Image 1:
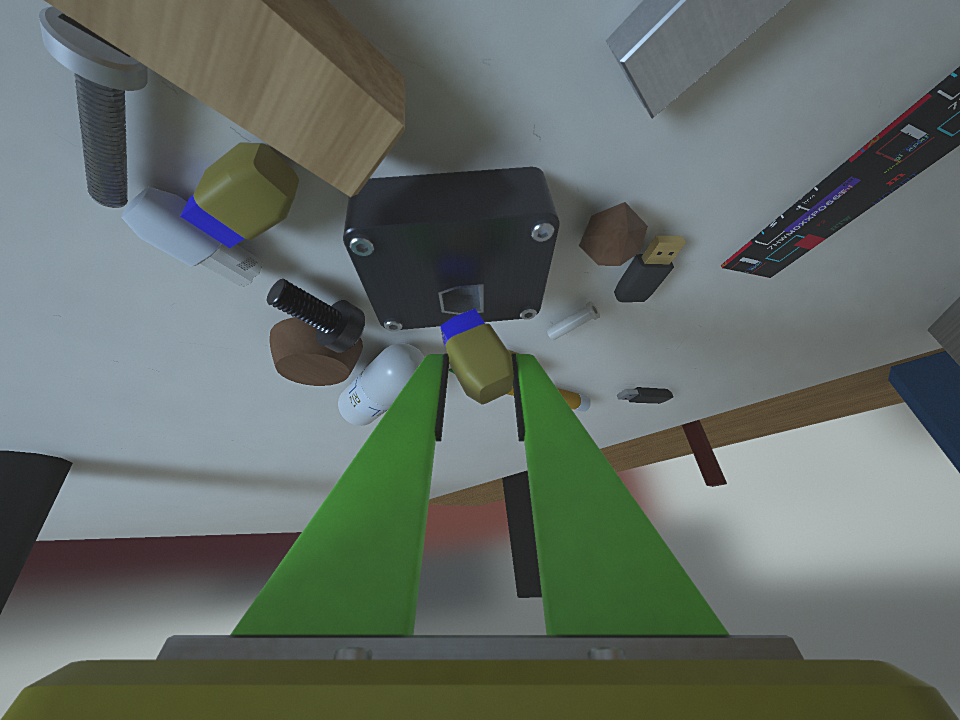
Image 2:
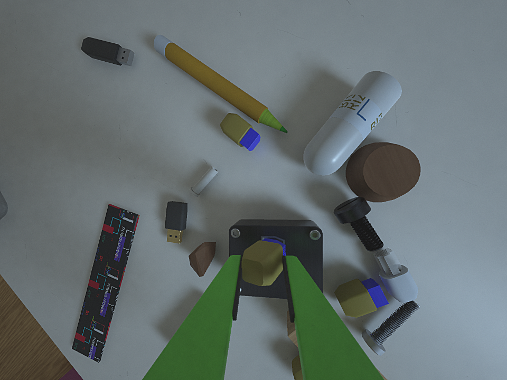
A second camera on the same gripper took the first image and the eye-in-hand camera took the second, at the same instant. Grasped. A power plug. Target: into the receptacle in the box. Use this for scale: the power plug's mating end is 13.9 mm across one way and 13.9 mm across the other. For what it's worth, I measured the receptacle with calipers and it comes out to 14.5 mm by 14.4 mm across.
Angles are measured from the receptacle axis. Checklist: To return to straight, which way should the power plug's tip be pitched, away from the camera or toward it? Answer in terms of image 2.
The tip should be pitched 6° away from the camera.
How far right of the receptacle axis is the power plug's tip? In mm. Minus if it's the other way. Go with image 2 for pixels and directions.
1.9
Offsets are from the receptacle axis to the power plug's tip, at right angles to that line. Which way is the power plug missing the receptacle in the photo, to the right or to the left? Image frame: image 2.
It's missing it to the right.
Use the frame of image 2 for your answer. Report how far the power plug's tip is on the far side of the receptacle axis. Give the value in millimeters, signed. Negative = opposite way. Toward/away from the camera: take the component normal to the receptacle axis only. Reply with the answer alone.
-2.4
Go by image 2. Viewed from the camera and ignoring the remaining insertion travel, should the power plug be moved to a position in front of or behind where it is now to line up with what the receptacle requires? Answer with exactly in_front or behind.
behind
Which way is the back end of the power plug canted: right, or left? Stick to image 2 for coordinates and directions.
It's canted left.
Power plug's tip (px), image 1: (458, 327)
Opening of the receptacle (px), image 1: (461, 300)
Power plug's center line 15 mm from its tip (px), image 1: (476, 356)
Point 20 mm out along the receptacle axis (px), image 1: (466, 344)
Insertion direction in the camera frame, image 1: [-0.10, -0.86, 0.49]
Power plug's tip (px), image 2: (275, 250)
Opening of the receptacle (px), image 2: (272, 247)
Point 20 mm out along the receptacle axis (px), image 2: (271, 259)
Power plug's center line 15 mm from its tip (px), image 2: (265, 259)
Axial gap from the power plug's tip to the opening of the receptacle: 10.5 mm
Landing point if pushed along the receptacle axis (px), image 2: (275, 244)
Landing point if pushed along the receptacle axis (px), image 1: (456, 305)
